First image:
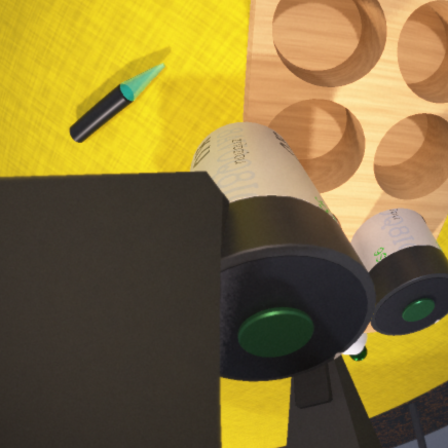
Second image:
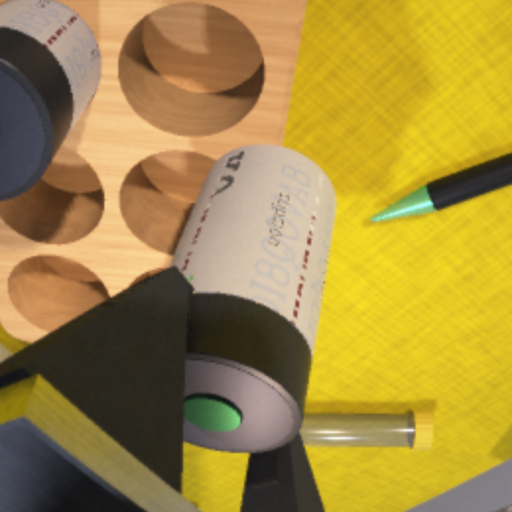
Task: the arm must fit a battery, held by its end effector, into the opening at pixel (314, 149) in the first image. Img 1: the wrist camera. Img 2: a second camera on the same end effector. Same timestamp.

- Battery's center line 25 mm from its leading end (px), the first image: (251, 213)
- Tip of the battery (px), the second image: (269, 199)

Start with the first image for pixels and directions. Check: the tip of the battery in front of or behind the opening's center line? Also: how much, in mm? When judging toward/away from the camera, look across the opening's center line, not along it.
Behind, 4 mm

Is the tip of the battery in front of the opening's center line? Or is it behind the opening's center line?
Behind
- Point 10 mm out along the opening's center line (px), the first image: (319, 164)
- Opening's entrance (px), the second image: (182, 206)
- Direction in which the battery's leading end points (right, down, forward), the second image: [0.14, -0.77, 0.63]
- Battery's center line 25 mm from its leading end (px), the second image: (249, 270)

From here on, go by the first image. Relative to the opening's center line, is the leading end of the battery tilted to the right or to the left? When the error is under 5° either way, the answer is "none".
Left

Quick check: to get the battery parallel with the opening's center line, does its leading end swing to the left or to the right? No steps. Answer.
Right
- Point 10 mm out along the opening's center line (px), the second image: (176, 229)
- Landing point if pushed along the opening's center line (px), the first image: (244, 166)
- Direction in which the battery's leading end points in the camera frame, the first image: [-0.14, -0.39, 0.91]
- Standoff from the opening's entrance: 4 mm
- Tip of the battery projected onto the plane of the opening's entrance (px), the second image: (270, 190)

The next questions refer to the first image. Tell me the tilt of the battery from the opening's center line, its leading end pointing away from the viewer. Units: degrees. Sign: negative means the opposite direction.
+4.6

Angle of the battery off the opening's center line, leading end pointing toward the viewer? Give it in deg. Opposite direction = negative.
-4.6
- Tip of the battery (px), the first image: (243, 172)

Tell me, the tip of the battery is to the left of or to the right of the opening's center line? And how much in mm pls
Left, 23 mm

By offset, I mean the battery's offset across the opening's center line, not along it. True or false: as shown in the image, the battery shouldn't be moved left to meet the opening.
True
